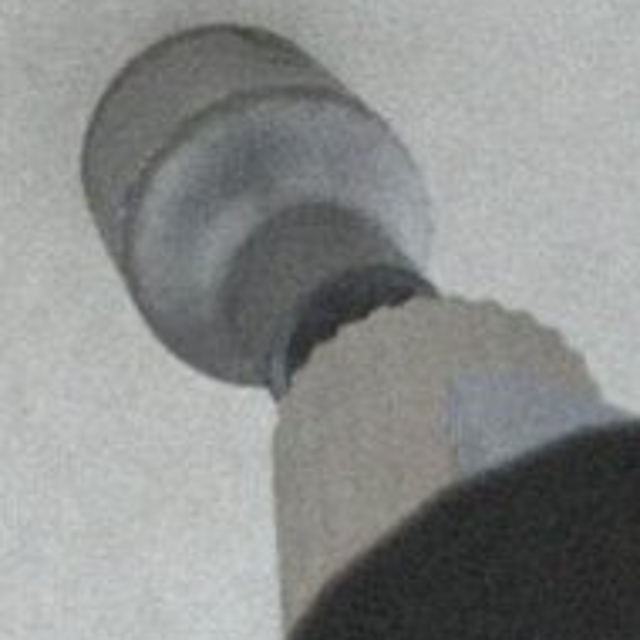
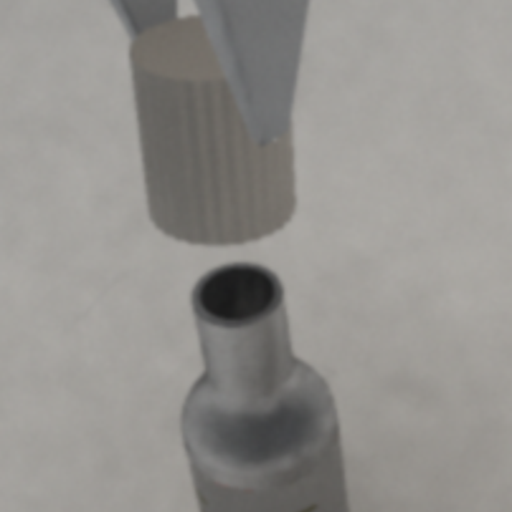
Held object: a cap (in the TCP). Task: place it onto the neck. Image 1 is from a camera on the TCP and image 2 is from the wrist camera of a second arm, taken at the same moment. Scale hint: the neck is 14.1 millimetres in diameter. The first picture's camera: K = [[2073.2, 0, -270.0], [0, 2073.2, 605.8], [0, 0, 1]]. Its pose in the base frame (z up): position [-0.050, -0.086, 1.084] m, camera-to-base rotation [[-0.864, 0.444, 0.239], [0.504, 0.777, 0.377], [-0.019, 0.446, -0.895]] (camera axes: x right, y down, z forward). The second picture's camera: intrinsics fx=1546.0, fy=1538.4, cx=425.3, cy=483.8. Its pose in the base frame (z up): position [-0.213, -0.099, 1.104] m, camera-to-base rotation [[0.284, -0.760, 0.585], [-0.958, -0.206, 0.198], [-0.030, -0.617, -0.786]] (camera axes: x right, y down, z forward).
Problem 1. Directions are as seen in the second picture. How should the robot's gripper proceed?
Swing the cap's tail end 4° left and 11° closer to the camera, pivoting on its leading end. Then slide it straight on.
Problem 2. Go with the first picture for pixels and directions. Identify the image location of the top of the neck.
[363, 357]
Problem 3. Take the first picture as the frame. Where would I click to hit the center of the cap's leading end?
[434, 441]
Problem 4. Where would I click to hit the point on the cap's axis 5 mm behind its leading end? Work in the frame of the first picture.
[441, 478]
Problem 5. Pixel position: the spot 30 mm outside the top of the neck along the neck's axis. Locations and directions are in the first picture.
[489, 525]
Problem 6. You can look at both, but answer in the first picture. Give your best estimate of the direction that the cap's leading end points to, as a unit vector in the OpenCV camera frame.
[0.18, -0.54, 0.82]
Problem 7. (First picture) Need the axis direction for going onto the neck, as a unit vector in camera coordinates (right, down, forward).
[0.02, -0.45, 0.89]
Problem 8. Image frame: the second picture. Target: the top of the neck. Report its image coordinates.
[237, 293]
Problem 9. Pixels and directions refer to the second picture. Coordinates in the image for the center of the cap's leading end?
[222, 208]
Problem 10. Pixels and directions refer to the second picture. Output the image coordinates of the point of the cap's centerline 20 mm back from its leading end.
[211, 77]
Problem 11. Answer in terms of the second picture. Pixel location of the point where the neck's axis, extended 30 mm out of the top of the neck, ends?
[209, 137]
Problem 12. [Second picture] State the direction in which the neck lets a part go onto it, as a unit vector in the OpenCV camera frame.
[0.03, 0.62, 0.79]
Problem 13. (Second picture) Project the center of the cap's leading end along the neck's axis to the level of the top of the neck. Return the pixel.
[238, 295]
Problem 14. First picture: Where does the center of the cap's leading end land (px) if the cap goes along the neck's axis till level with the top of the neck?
[366, 351]
